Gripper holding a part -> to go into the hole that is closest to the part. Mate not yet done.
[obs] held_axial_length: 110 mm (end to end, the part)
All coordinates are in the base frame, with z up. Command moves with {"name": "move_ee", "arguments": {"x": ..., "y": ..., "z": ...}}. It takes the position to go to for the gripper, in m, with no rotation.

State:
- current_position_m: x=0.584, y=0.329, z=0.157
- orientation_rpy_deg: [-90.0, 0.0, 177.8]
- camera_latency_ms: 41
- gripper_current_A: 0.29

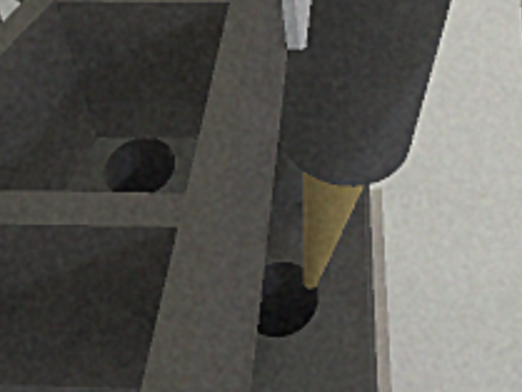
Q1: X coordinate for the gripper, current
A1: 0.584
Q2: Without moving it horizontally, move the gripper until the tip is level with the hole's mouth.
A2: {"name": "move_ee", "arguments": {"x": 0.584, "y": 0.329, "z": 0.157}}
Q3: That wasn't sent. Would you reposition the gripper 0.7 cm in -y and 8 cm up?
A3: {"name": "move_ee", "arguments": {"x": 0.584, "y": 0.322, "z": 0.237}}
